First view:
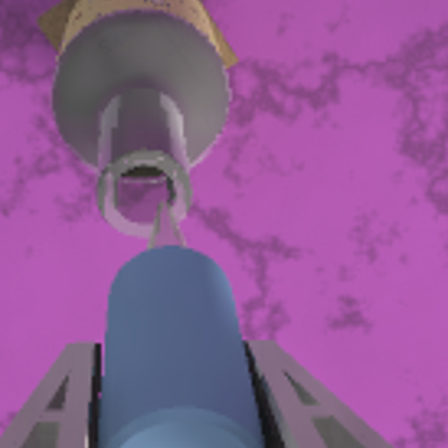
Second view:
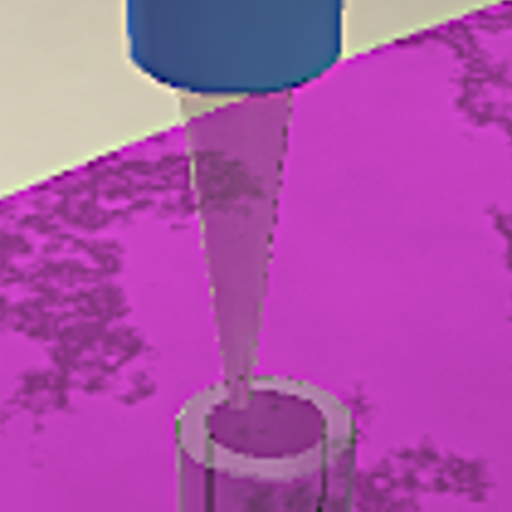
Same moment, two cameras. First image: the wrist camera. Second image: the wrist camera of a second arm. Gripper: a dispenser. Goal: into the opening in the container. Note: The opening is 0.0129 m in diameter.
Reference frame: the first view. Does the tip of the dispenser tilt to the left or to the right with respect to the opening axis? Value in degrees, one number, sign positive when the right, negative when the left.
+1
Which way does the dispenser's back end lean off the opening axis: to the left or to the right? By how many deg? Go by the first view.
Left, 1 degree
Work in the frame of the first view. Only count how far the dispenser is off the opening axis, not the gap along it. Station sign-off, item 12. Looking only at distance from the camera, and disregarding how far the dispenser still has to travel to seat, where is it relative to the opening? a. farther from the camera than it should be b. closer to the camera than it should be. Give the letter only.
a
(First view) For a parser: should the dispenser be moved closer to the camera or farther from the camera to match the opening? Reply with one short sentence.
It should be moved closer to the camera.
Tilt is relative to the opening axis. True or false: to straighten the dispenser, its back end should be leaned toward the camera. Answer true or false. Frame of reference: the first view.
false
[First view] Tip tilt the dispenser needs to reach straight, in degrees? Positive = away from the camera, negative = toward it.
-3°
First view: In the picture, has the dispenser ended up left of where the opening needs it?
No
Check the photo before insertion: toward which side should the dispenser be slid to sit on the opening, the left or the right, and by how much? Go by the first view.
The left, 3.9 mm
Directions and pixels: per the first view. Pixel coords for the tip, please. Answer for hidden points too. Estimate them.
(164, 205)
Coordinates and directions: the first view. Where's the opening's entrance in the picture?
(144, 195)
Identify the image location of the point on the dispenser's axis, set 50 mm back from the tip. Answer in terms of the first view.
(172, 328)
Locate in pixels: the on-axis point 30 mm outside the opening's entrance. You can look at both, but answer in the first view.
(146, 266)
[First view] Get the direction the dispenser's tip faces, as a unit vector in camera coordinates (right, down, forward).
[-0.01, -0.29, 0.96]
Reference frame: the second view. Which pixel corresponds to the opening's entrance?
(266, 423)
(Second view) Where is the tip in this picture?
(238, 403)
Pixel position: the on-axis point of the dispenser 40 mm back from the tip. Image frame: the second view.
(235, 66)
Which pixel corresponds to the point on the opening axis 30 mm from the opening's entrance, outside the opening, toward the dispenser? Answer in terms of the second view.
(270, 168)
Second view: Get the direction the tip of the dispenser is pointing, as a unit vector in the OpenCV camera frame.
[0.05, 0.71, 0.71]
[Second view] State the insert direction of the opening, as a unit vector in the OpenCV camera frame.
[0.03, 0.74, 0.67]
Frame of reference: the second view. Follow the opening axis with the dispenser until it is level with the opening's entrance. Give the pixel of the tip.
(238, 404)
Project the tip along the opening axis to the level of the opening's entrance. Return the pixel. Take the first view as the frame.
(164, 205)
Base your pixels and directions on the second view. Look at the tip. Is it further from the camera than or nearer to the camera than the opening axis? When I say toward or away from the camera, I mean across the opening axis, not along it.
Further
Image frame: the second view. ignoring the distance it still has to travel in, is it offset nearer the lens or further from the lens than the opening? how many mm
further from the lens, 3.5 mm
